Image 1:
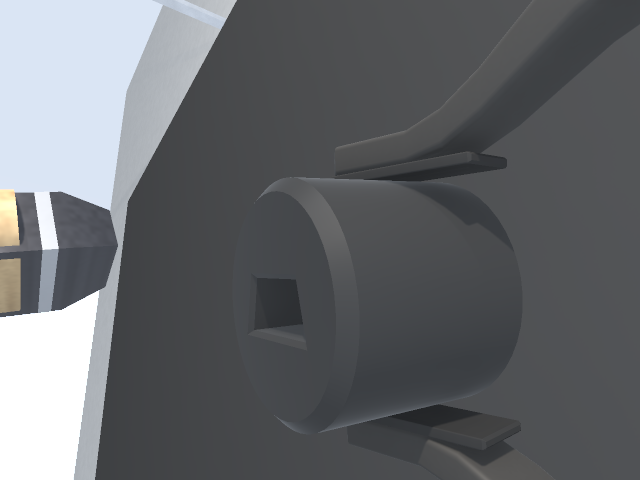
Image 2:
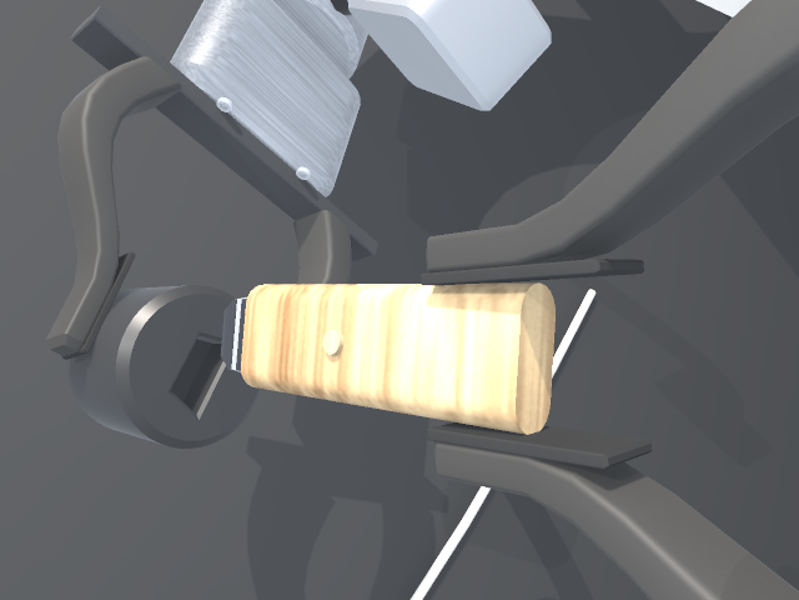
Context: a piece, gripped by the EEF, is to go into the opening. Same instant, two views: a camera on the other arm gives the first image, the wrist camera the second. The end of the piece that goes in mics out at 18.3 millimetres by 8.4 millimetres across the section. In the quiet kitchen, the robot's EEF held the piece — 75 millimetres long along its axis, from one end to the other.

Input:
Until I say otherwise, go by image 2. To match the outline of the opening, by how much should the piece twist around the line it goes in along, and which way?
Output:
Clockwise, 25°.

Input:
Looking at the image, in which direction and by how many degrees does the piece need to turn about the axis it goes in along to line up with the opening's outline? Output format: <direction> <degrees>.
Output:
clockwise 25

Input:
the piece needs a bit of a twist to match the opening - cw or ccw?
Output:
cw

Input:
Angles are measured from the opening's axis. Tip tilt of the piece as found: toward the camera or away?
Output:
As found, the tip is tilted 2° toward the camera.

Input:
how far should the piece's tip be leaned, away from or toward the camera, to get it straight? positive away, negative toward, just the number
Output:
+2°

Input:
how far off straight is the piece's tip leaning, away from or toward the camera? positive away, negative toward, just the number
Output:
-2°

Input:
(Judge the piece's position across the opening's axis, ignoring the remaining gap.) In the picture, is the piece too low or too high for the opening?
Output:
It's too high in the picture.

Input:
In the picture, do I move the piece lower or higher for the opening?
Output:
Move it lower in the picture.

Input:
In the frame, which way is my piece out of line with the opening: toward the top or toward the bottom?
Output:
top

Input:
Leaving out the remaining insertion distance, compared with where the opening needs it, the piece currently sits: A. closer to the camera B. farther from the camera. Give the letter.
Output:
A
